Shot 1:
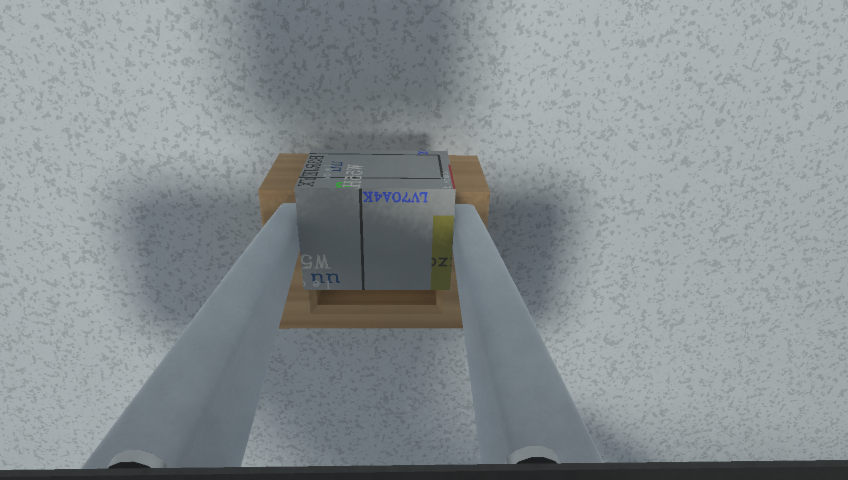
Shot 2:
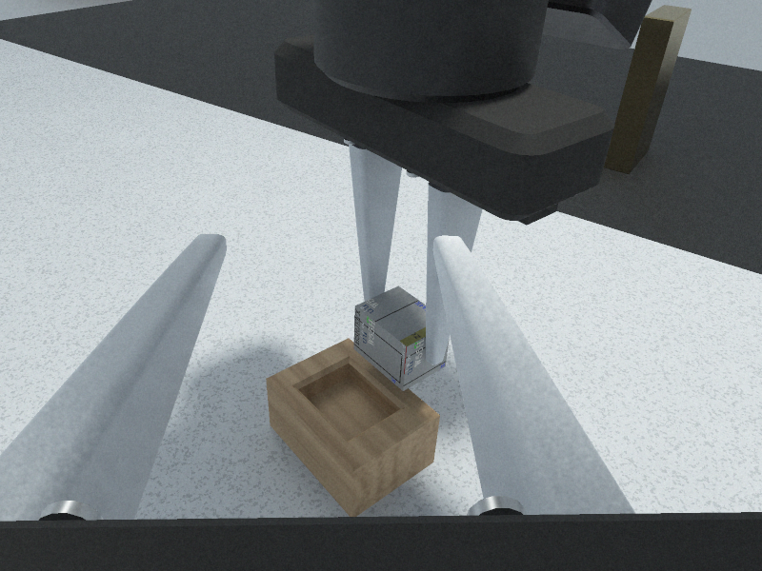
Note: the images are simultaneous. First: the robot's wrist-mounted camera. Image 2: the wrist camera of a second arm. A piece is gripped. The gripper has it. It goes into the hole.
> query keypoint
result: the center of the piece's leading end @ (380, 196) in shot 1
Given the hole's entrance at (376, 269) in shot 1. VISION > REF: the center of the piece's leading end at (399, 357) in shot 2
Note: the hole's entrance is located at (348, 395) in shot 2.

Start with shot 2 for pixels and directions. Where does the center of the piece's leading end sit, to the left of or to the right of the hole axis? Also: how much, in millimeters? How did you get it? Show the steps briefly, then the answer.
Leading end at (399, 357), hole at (348, 395)
Gap along the axis ≈ 8.9 mm
Pushed straight in, it lands at (397, 372)
Its miss has a component of 47.9 px to the right
Scale that way ≈ 2.21 px/mm
Offset = 47.9 / 2.21 = 21.7 mm
Answer: 21.7 mm right
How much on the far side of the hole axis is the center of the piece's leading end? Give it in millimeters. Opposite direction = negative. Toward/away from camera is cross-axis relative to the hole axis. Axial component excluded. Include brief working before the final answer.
Shot 2: leading end at (399, 357), hole at (348, 395)
Shot 1: leading end at (380, 196), hole at (376, 269)
Let g be the gap along the axis, d the offset away from shot 2's camera, and s the offset to the right in shot 2
s ≈ 21.7 mm
In shot 2 it looks 17.3 mm out along the axis: 0.7 g + 0.71 d - 0.04 s = 17.3
In shot 1 it looks -18.9 mm out along the axis: 0.51 g - 0.51 d - 0.69 s = -18.9
Solving: g = 9.0 mm, d = 16.7 mm
Answer: 16.7
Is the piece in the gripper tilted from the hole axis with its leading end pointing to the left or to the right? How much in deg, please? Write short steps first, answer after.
Leading end at (399, 357)
20 mm back along its center line: (401, 323)
If it were straight, that would be at (401, 323)
The difference has a component of 0.0 px to the left
At about 2.29 px/mm, that's 0.0 / 2.29 = 0.0 mm
Its tail end leans asin(0.0 / 20) = 0° that way
Answer: 0°
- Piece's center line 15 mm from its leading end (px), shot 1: (378, 221)
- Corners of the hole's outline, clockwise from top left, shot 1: (310, 225), (440, 226), (436, 308), (316, 308)
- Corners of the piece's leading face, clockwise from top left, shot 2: (353, 349), (395, 327), (445, 366), (403, 391)
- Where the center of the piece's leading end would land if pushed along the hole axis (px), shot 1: (381, 184)
